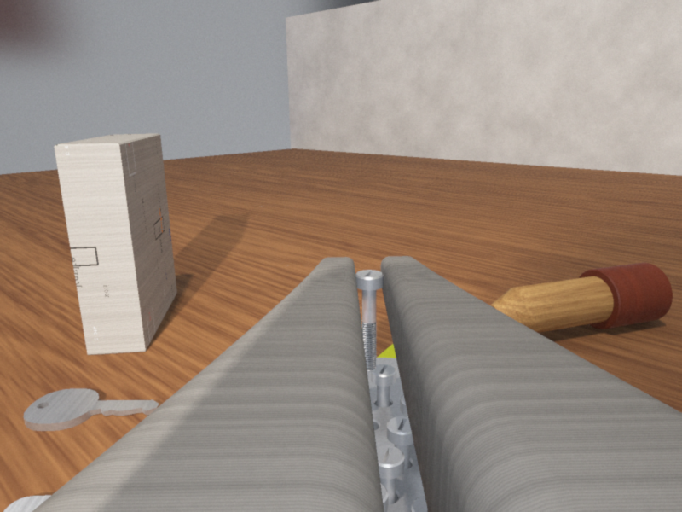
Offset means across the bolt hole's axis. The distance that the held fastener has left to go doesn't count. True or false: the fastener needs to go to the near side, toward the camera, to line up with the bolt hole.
True
